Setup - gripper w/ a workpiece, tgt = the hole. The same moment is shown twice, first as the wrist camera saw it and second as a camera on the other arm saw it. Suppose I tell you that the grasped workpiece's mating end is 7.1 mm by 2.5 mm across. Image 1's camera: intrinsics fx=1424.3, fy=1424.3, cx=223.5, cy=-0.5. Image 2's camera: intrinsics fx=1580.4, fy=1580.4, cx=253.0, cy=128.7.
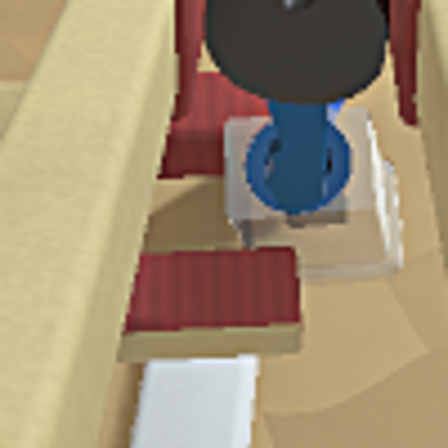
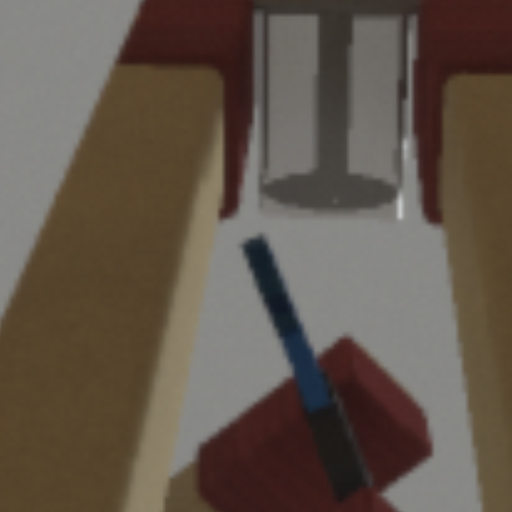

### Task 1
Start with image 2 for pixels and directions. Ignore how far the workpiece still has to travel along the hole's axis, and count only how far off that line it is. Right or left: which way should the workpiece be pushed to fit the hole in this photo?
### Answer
It should be pushed to the right.
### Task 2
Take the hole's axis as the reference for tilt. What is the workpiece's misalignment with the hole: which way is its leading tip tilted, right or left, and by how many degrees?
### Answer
Left, 21 degrees
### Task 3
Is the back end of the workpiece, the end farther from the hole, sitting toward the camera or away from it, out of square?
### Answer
Away from it
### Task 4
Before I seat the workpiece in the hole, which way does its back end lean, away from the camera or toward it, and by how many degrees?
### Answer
Away from the camera, by 10 degrees.
